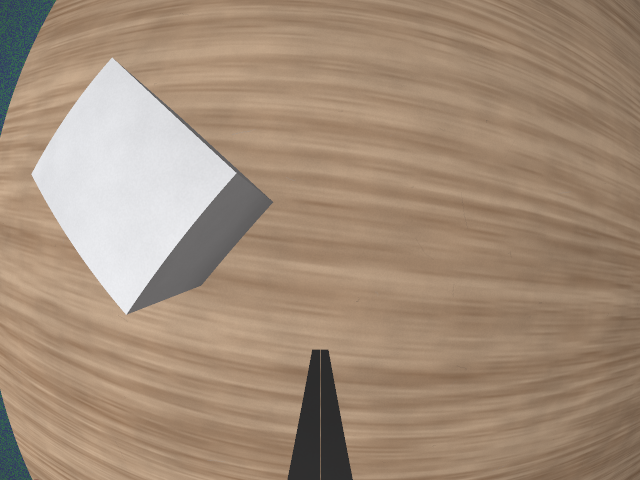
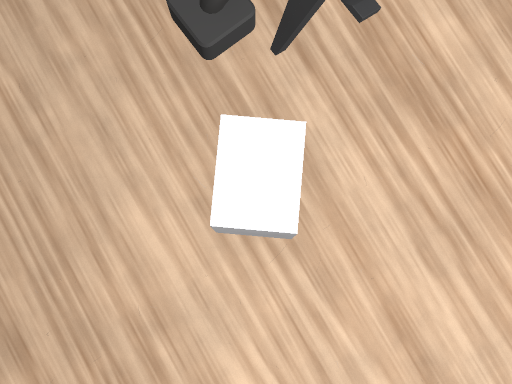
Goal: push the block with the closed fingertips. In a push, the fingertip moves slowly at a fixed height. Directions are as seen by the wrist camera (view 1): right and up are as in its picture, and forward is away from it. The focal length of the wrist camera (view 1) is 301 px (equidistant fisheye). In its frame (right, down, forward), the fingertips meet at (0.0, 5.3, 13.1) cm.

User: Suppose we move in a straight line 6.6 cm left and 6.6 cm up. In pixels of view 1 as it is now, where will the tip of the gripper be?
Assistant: (179, 213)

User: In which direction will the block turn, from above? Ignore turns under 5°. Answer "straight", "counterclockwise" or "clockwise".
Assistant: straight
